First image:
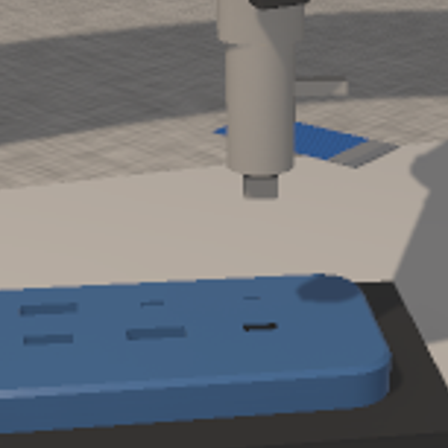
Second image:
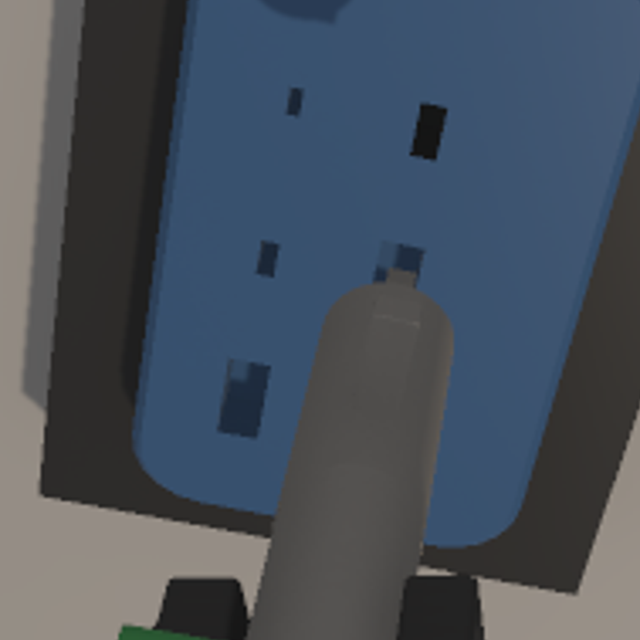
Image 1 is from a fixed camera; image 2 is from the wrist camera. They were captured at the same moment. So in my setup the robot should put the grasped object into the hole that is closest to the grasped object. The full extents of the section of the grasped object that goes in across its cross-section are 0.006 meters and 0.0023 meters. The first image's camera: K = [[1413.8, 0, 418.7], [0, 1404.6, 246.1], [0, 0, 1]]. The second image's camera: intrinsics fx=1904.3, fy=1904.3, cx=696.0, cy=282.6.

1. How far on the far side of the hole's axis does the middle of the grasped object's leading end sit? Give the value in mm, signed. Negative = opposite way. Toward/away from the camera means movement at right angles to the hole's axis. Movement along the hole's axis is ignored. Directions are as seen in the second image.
+0.1
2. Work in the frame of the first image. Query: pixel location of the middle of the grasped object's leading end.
(260,197)
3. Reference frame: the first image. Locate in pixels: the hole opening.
(260,327)
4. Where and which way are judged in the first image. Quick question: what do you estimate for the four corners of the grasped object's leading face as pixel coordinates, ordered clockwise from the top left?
(243,195), (276,194), (278,198), (244,199)
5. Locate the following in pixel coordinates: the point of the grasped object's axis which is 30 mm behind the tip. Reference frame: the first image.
(260,35)
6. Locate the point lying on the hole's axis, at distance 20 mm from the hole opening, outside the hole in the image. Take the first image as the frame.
(260,229)
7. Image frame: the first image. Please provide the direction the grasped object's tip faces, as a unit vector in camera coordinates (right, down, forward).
[-0.05, 0.92, 0.38]
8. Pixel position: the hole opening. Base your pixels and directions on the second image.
(428,131)
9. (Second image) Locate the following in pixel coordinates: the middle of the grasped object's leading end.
(396,296)
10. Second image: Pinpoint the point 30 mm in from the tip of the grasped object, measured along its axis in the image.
(346,542)
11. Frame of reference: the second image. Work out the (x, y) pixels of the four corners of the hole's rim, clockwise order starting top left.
(421,102), (448,108), (436,161), (409,155)
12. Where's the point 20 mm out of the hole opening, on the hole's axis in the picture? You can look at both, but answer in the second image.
(405,252)
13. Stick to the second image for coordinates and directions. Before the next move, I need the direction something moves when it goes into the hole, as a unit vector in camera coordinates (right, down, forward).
[-0.01, -0.60, 0.80]
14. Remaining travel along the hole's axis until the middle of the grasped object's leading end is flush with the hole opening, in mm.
26.3 mm
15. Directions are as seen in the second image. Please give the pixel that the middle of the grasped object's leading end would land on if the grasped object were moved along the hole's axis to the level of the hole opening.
(428,132)
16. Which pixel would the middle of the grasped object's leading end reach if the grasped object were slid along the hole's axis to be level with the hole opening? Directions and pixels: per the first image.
(260,327)
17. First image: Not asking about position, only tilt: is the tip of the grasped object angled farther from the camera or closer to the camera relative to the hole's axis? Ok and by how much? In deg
closer, 0.3°
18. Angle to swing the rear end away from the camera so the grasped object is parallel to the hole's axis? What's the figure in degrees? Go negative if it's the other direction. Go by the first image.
-0.3
